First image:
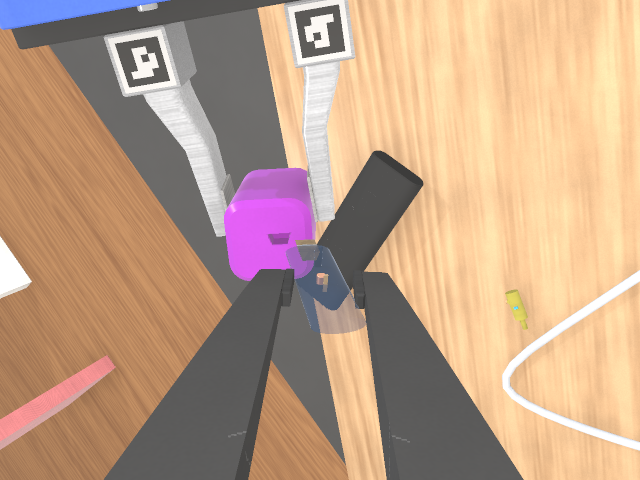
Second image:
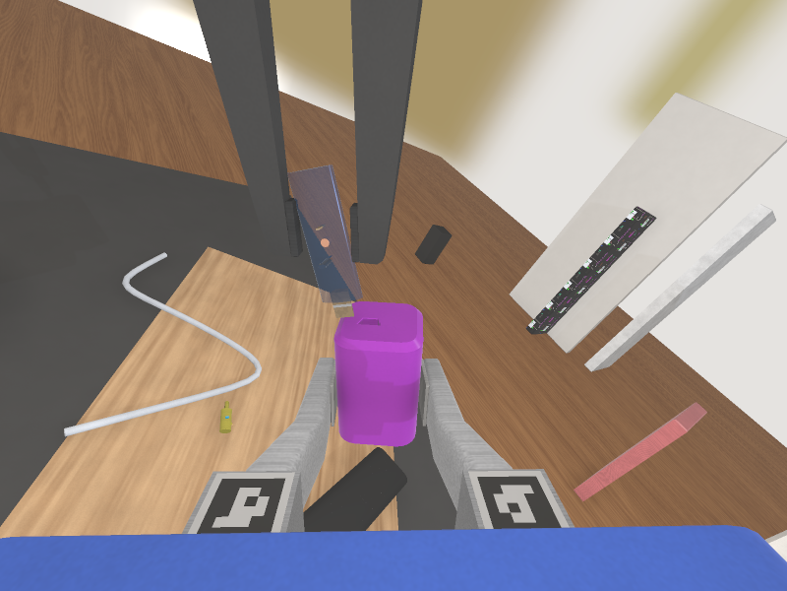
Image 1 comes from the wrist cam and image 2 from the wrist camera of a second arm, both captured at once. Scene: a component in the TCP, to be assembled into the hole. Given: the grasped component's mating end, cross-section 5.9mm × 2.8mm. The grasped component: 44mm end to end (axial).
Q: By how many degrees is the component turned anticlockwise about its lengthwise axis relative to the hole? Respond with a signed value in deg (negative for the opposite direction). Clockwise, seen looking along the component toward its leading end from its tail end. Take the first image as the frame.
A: -7

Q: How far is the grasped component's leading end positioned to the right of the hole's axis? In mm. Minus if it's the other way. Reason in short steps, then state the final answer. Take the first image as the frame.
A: Leading end at (304, 243), hole at (279, 239)
Gap along the axis ≈ 0.7 mm
Pushed straight in, it lands at (304, 242)
Its miss has a component of 25.1 px to the right
Scale that way ≈ 3.32 px/mm
Offset = 25.1 / 3.32 = 7.6 mm
Answer: 7.6

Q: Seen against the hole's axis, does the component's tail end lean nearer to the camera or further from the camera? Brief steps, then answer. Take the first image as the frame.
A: Leading end at (304, 243)
30 mm back along its center line: (325, 294)
If it were straight, that would be at (299, 288)
The difference has a component of 3.7 px further from the camera
At about 3.6 px/mm, that's 3.7 / 3.6 = 1.0 mm
Its tail end leans asin(1.0 / 30) = 2° that way, so its leading end points nearer to the camera
Answer: further
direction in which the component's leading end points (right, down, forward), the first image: [-0.21, -0.41, 0.89]
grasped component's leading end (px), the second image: (346, 315)
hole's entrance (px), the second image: (369, 321)
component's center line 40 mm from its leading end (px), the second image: (313, 183)
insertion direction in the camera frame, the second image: [-0.03, 0.88, 0.47]
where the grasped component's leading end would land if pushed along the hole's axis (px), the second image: (346, 317)

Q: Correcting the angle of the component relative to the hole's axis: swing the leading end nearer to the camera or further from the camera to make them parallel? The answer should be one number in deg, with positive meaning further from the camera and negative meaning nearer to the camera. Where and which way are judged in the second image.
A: 7

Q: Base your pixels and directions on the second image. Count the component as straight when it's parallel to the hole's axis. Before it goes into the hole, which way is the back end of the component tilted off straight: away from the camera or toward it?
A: The back end is tilted 7° away from the camera.
